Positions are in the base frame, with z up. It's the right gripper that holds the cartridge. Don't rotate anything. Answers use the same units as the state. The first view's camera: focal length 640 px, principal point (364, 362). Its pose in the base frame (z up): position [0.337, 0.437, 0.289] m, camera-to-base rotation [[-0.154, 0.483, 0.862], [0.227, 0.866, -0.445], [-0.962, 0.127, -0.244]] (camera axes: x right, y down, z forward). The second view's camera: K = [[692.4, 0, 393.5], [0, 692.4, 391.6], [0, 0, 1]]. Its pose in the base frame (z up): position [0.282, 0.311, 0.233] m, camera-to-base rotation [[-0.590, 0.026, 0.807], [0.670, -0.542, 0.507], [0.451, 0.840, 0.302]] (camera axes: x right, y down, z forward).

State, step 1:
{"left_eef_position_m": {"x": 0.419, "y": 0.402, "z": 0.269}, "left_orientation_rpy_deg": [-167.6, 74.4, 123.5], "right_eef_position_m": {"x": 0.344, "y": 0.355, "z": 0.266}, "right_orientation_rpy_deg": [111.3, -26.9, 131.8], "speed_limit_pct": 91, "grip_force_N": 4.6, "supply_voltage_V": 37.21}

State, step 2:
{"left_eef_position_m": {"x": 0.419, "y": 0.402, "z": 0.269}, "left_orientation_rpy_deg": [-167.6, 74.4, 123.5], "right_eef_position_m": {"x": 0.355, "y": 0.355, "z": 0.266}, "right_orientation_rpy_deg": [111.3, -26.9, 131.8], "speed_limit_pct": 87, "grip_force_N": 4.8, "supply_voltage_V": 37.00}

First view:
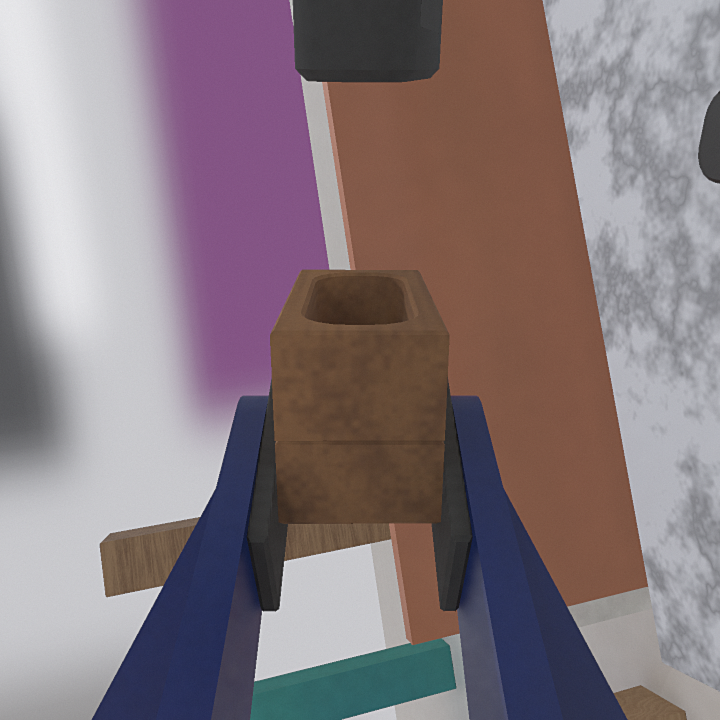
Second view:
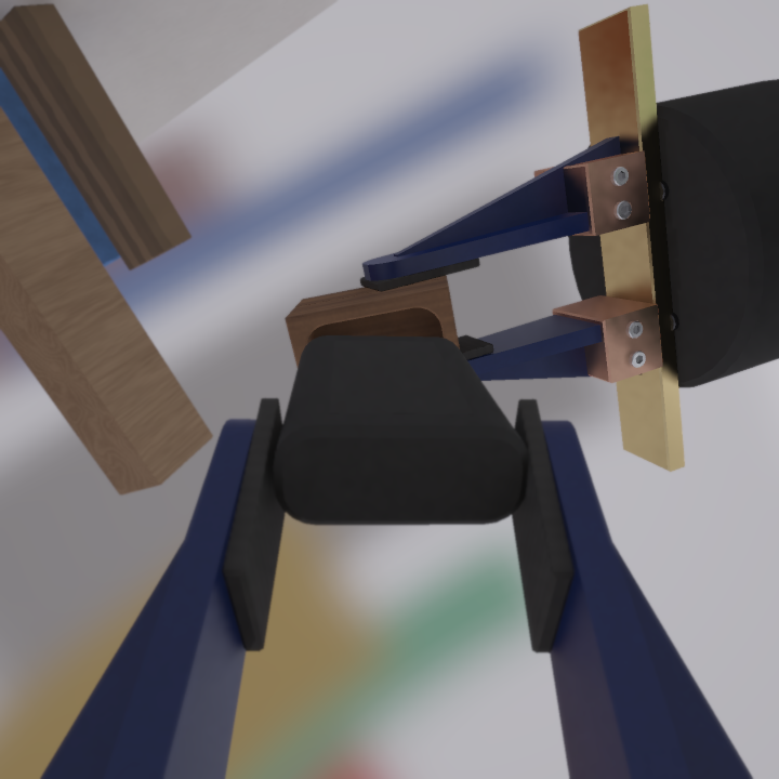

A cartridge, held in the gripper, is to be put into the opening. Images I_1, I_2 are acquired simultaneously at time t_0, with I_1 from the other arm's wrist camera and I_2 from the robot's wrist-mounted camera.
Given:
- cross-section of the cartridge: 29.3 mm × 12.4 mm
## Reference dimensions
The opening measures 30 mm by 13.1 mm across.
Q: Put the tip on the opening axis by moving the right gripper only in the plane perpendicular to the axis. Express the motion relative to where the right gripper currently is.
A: {"x": 0.003, "y": -0.003, "z": 0.001}
